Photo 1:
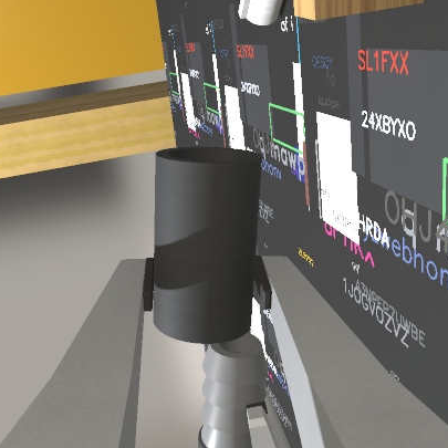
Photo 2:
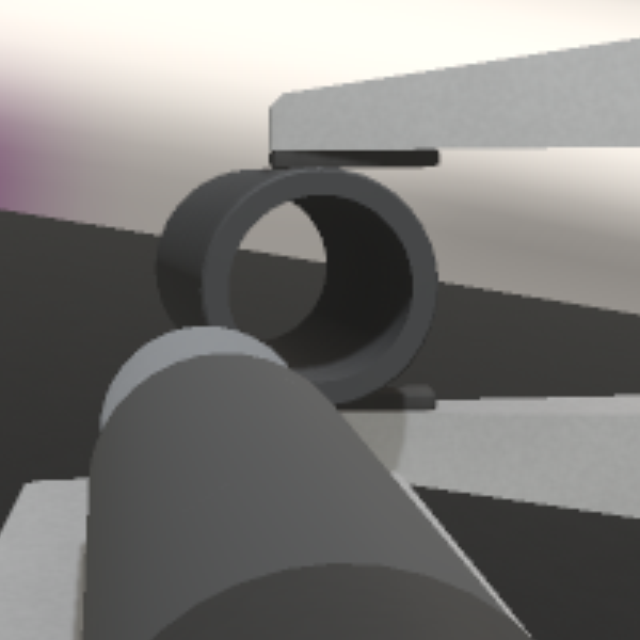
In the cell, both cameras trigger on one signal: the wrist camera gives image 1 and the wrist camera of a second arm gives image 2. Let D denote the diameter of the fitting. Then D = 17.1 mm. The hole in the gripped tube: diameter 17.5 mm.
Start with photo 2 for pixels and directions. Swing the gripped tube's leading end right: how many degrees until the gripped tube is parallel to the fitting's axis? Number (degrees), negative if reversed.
-4
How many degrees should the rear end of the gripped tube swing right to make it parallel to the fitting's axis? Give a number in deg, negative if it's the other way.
4
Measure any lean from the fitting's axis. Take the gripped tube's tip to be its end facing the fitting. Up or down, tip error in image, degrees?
Up 2°
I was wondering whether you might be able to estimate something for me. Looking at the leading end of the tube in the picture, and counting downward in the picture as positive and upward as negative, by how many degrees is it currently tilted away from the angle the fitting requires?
-2°
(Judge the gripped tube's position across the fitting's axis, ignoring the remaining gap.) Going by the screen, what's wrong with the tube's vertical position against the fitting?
It's high
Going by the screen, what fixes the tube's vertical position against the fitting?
Bring it lower
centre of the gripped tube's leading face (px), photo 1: (201, 321)
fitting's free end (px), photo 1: (235, 343)
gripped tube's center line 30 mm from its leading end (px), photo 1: (206, 195)
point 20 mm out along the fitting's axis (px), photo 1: (238, 273)
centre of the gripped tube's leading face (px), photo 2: (321, 288)
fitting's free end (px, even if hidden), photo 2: (199, 415)
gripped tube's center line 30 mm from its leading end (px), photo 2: (265, 271)
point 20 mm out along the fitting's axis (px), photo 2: (188, 381)
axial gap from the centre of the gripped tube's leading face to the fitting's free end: 13.4 mm
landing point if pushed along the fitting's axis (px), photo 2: (341, 303)
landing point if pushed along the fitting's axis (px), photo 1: (201, 370)
